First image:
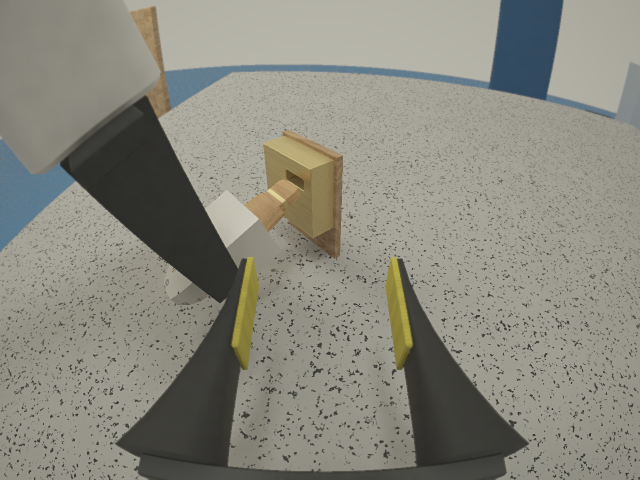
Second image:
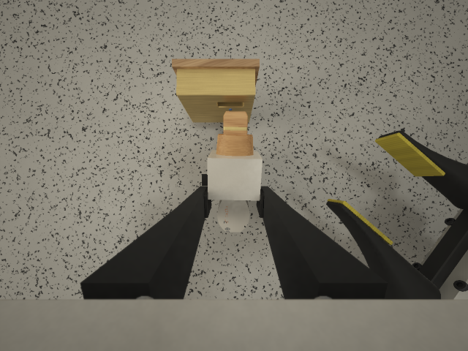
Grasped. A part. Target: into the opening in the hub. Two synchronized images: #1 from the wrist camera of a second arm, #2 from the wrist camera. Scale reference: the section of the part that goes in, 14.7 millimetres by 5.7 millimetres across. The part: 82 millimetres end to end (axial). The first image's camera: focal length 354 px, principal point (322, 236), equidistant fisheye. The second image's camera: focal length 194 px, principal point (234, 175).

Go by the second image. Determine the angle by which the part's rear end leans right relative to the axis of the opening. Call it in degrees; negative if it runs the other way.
-1

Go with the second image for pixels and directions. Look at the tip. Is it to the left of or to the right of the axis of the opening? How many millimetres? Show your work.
Tip at (235, 111), opening at (230, 104)
Gap along the axis ≈ 3.8 mm
Pushed straight in, it lands at (235, 105)
Its miss has a component of 5.6 px right
Scale that way ≈ 1.65 px/mm
Offset = 5.6 / 1.65 = 3.4 mm
So: 3.4 mm right

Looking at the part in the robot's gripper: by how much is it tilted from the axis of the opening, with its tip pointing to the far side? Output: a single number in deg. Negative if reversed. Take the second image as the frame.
-22
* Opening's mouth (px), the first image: (294, 180)
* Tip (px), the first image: (292, 186)
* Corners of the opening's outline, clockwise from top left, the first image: (285, 169), (303, 180), (303, 191), (286, 179)
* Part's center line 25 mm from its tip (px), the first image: (255, 218)
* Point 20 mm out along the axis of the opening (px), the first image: (261, 193)
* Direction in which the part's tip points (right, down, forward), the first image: [0.72, -0.66, 0.21]
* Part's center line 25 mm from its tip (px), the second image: (234, 152)
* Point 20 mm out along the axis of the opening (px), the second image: (230, 137)
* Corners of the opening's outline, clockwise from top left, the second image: (216, 102), (243, 102), (242, 107), (217, 107)
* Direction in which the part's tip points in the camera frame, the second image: [0.02, -0.95, -0.30]
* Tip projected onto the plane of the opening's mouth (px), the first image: (298, 183)

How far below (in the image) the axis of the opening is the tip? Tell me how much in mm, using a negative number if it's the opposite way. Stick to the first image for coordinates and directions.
+2.7

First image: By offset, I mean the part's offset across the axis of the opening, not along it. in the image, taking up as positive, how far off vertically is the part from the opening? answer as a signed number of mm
-2.7 mm

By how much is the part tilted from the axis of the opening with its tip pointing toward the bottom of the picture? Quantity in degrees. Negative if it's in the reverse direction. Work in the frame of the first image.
-17

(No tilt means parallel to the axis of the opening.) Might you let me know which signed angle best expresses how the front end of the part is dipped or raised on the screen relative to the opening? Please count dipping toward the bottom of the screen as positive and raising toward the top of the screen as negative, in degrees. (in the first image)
-17°

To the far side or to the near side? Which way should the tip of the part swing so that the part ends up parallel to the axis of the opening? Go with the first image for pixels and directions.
Far side
